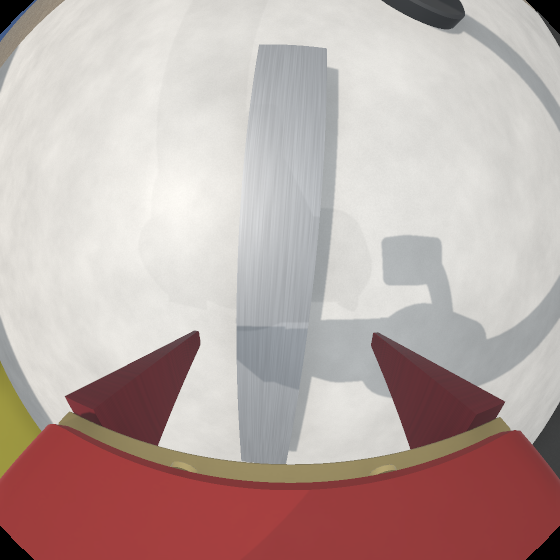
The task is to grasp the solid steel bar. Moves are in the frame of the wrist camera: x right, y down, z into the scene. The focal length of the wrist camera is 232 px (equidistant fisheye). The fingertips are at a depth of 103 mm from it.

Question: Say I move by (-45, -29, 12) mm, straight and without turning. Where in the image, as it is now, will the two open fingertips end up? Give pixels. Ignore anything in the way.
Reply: (135, 277) and (277, 278)

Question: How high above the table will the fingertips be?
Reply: 10 mm

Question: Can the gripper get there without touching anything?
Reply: No.
